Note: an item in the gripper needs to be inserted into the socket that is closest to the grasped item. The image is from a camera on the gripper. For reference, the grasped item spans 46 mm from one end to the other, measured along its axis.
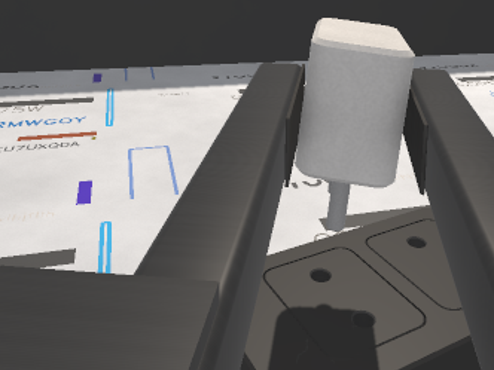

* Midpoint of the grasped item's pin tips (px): (335, 209)
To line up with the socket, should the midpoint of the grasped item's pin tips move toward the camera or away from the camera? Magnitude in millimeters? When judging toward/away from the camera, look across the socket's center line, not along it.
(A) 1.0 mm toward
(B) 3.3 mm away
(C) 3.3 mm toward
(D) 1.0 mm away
A
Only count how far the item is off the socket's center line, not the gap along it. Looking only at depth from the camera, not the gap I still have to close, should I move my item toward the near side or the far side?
Toward the near side.
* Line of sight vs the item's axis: 65 deg
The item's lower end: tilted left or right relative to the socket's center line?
Left
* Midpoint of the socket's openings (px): (340, 295)
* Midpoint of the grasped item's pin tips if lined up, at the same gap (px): (345, 213)
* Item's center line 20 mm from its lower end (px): (346, 134)
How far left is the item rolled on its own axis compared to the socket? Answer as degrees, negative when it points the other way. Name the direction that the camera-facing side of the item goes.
36
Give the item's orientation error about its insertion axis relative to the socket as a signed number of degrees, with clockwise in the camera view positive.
36°
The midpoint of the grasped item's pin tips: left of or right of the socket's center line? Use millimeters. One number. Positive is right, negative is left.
-2.7
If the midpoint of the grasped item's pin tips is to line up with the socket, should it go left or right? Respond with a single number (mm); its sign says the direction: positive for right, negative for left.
2.7
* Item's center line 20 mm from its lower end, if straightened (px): (339, 135)
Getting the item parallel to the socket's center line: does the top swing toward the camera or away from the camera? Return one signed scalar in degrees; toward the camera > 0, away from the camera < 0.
4
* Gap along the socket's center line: 23.2 mm
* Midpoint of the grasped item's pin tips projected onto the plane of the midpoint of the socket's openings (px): (330, 292)
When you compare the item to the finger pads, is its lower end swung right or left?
Left
